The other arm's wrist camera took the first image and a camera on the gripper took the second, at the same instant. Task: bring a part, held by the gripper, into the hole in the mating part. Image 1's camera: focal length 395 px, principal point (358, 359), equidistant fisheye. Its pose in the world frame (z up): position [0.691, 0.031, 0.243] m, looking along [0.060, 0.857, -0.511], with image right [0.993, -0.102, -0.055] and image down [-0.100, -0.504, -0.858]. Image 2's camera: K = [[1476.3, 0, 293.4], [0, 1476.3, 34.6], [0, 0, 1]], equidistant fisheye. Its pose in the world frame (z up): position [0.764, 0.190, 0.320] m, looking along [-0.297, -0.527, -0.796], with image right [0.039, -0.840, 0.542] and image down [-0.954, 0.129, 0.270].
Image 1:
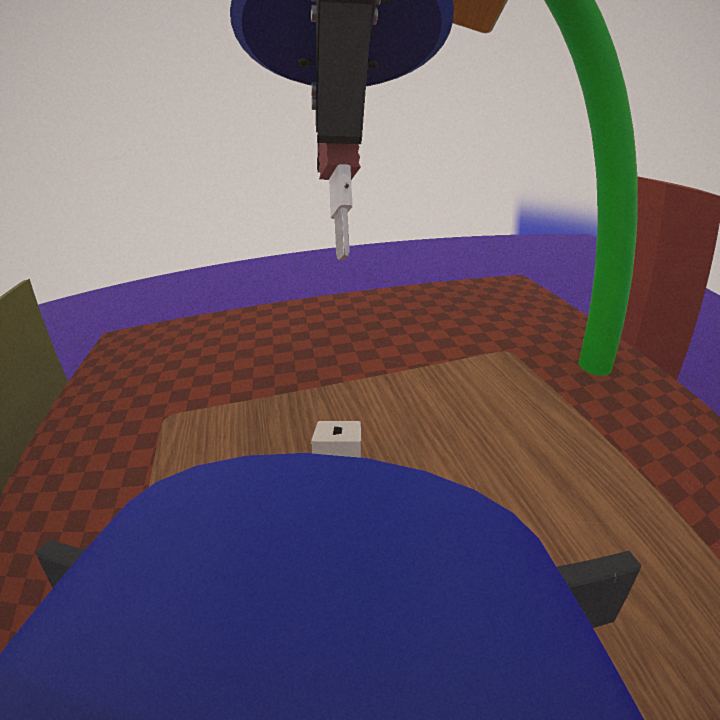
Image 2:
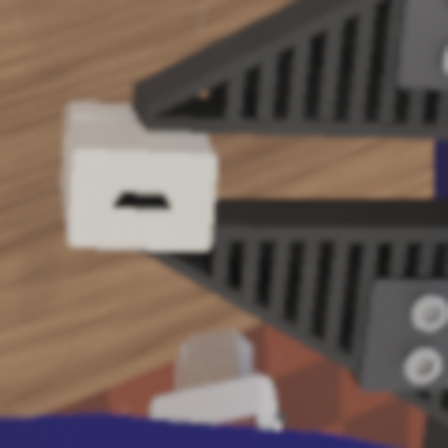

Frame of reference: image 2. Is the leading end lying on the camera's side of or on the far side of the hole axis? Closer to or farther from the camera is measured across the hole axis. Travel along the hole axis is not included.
Camera's side
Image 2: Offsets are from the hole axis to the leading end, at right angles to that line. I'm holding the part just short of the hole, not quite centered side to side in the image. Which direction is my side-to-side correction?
Leftward.
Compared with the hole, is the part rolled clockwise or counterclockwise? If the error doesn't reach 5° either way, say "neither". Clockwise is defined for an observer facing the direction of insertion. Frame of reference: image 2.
Counterclockwise
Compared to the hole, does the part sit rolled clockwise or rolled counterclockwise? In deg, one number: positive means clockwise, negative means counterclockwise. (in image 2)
-19
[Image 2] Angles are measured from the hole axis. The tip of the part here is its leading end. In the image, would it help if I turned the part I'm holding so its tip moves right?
No
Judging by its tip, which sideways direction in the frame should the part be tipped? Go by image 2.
Left
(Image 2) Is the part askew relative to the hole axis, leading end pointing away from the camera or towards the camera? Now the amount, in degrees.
0°
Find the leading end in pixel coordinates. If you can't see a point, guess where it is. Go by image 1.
(343, 257)
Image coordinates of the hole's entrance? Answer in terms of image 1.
(337, 430)
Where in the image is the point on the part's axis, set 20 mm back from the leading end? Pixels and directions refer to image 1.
(340, 186)
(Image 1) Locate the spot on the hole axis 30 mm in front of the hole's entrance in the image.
(336, 320)
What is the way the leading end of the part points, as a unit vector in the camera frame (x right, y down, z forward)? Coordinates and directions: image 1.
[0.06, 1.00, 0.01]
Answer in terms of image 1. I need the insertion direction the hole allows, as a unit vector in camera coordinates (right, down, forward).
[0.00, 0.99, 0.14]
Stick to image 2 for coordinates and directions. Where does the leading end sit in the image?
(212, 338)
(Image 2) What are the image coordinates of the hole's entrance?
(142, 200)
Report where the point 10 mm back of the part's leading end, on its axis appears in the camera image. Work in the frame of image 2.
(212, 389)
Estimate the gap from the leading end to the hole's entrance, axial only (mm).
46.0
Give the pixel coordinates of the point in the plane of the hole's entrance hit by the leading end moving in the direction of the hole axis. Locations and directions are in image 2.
(162, 187)
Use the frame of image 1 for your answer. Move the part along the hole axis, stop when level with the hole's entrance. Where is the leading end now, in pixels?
(344, 433)
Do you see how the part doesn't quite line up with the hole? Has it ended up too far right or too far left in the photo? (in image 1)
It's ended up too far right.
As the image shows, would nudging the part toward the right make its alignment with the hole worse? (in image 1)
Yes
